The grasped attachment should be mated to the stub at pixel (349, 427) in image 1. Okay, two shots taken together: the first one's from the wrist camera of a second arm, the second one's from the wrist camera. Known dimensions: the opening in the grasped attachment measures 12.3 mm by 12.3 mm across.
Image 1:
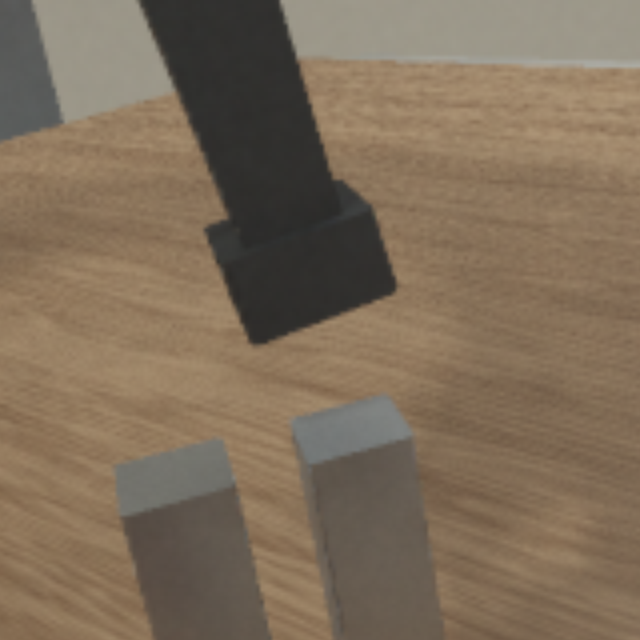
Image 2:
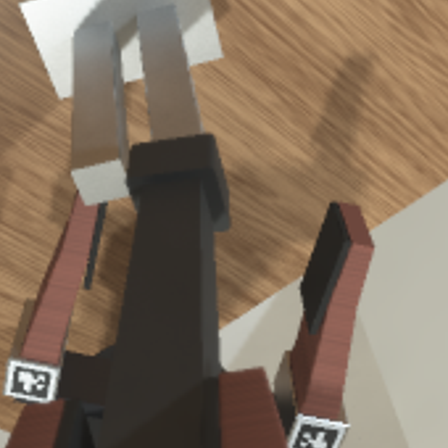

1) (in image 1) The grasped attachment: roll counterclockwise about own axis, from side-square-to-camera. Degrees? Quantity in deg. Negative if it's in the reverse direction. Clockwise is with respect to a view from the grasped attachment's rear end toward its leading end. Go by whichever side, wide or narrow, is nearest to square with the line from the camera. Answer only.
4.8
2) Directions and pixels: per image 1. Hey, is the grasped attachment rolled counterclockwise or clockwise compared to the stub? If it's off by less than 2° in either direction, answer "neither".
neither
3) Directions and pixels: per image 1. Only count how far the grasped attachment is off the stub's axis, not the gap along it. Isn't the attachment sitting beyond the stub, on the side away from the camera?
Yes
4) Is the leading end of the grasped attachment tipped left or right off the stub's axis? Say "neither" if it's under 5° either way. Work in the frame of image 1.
Right
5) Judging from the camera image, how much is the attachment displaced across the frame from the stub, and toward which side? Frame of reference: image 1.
1.4 mm toward the left
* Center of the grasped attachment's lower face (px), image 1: (313, 297)
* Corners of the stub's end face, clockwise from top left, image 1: (287, 419), (386, 393), (414, 435), (308, 465)
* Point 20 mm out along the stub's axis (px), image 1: (319, 261)
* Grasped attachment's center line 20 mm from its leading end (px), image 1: (255, 136)
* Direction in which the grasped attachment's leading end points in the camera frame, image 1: [0.25, 0.89, 0.37]
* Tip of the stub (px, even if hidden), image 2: (183, 163)
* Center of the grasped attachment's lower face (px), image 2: (180, 169)
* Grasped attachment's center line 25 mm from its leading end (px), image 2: (175, 266)
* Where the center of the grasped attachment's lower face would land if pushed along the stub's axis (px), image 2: (174, 131)
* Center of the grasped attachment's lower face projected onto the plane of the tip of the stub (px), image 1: (330, 391)
